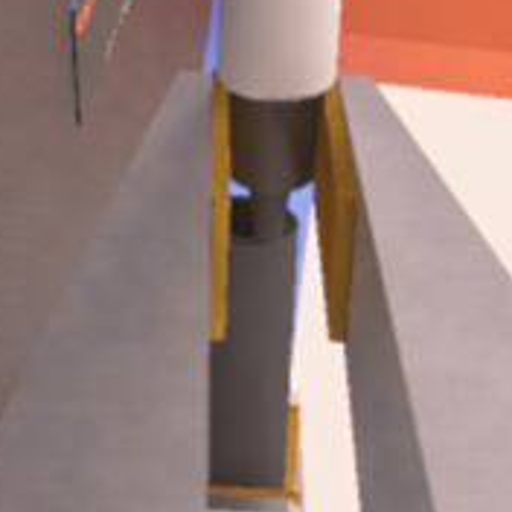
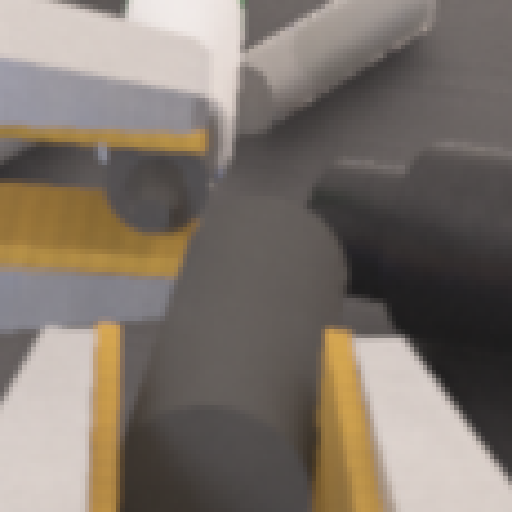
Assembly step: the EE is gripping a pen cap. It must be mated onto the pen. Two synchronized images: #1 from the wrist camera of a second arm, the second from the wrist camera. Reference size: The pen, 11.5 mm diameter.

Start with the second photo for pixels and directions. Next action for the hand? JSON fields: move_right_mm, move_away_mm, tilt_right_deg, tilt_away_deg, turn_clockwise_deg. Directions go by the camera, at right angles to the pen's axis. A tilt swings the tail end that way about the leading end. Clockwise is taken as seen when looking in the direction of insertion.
{"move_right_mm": -11.0, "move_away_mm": -2.9, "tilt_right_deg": 4, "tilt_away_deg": 0, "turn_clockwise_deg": 0}
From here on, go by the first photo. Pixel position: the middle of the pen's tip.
[267, 234]
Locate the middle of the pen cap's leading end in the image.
[240, 217]
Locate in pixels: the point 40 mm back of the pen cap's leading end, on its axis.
[230, 481]
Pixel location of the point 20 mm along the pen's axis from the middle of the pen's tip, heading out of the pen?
[260, 371]
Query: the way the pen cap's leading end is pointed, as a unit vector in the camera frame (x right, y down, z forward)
[0.02, -0.94, -0.34]
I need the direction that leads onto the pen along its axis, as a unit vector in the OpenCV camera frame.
[0.02, -0.91, -0.41]
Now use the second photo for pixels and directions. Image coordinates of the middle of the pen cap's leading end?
[264, 272]
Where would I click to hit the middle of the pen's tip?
[151, 216]
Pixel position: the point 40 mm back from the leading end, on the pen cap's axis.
[216, 470]
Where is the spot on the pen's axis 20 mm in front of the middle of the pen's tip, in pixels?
[136, 301]
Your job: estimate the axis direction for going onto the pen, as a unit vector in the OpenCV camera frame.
[0.07, -0.44, 0.90]
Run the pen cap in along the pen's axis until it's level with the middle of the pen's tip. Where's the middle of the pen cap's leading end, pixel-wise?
[264, 256]
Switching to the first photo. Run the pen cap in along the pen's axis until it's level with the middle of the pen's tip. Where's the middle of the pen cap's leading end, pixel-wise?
[241, 191]
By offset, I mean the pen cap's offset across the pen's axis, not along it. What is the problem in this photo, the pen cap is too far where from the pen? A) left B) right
A
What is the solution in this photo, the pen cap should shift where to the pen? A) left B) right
B
